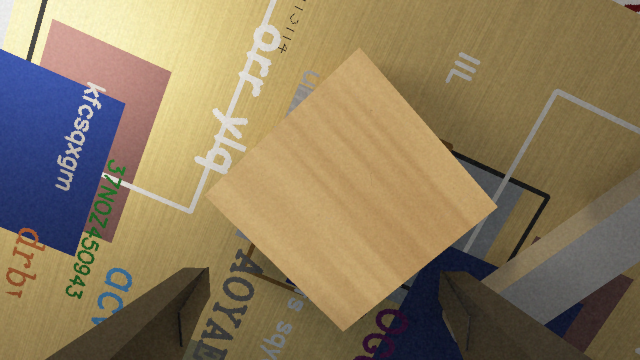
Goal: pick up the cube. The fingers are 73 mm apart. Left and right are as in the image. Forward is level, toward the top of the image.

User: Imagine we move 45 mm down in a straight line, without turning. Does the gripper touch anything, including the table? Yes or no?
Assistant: Yes
